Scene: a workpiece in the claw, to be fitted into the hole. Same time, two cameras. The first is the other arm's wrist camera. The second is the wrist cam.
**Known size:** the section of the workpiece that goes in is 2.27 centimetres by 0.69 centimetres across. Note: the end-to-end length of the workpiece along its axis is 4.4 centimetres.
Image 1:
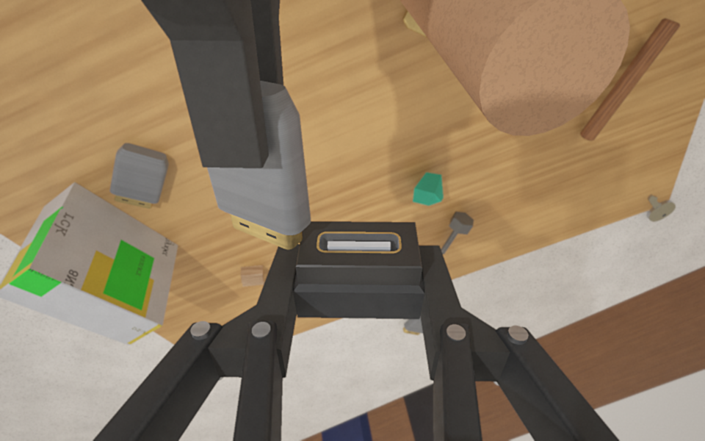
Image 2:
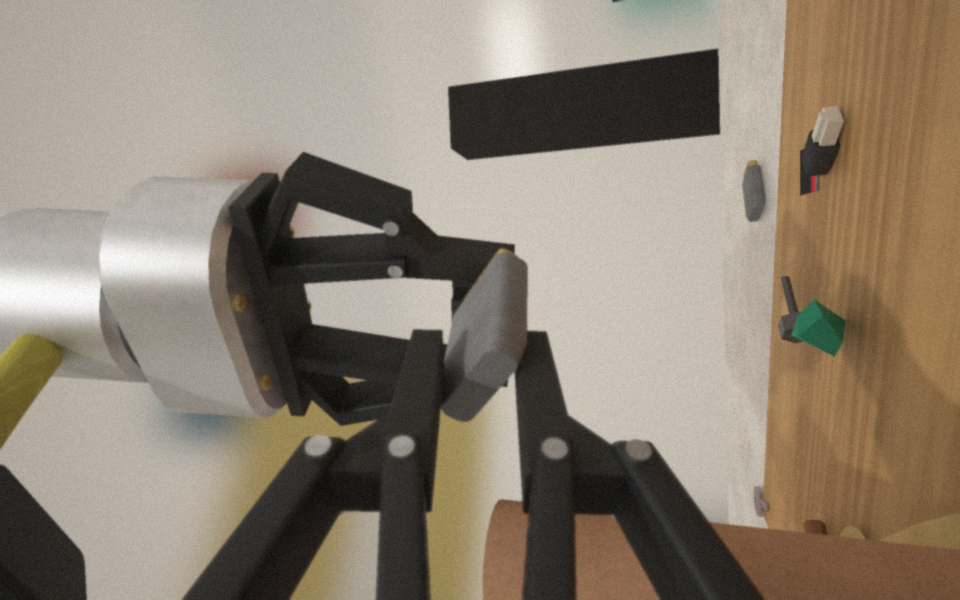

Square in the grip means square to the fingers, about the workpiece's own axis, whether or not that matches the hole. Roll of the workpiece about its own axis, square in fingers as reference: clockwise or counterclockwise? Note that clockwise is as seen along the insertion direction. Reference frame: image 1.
clockwise
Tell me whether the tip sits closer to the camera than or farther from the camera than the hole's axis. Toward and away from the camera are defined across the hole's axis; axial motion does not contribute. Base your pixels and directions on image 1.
farther
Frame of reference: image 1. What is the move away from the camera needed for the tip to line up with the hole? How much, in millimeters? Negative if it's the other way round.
-7.2
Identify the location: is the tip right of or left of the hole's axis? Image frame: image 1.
left
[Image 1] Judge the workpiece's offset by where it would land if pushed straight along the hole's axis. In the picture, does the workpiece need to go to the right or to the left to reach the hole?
It needs to go to the right.
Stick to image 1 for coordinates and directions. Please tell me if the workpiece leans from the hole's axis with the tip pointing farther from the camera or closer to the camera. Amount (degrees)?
4.7° closer
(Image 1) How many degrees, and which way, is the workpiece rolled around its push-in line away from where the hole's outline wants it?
29.2° clockwise.
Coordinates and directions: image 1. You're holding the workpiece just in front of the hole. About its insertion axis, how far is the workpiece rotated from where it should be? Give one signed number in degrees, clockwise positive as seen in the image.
+29.2°
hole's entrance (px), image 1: [359, 242]
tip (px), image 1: [267, 232]
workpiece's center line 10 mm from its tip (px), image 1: [261, 204]
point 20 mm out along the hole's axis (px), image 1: [359, 186]
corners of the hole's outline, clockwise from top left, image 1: [320, 233], [398, 233], [399, 251], [318, 250]
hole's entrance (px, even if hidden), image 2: [480, 347]
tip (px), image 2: [490, 280]
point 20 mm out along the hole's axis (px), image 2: [469, 392]
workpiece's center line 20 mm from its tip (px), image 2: [485, 323]
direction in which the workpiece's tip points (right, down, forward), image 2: [0.08, -0.58, 0.81]
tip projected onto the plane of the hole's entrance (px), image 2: [491, 278]
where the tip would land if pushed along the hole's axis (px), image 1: [267, 234]
